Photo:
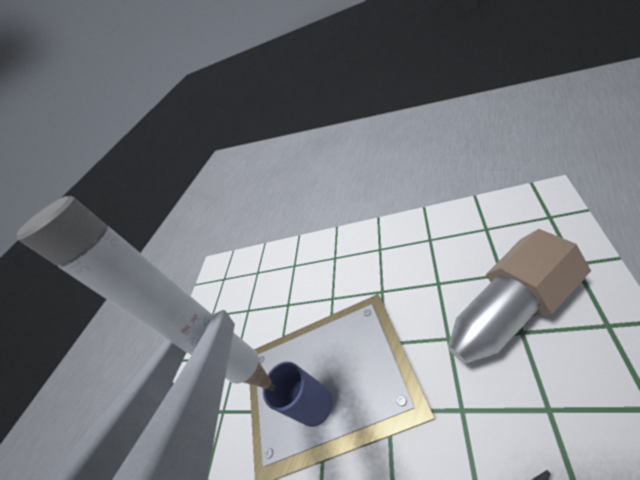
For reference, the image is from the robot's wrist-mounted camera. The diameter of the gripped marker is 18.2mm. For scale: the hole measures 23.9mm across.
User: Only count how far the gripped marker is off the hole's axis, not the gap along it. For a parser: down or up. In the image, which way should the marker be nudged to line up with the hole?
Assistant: up
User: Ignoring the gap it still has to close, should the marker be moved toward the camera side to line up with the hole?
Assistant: Yes
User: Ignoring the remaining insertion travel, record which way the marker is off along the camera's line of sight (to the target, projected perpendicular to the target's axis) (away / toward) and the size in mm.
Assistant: Away, 1.6 mm
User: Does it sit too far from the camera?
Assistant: Yes.
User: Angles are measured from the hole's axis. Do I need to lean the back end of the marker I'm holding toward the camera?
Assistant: Yes.
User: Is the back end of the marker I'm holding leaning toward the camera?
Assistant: No.
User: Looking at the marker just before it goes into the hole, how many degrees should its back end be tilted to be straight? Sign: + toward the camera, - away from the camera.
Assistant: +4°
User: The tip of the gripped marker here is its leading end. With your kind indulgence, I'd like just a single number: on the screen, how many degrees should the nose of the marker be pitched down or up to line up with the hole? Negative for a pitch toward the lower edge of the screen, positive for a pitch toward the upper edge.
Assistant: +4°
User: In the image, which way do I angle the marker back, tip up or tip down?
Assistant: Tip up
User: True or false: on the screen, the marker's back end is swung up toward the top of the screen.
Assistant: True
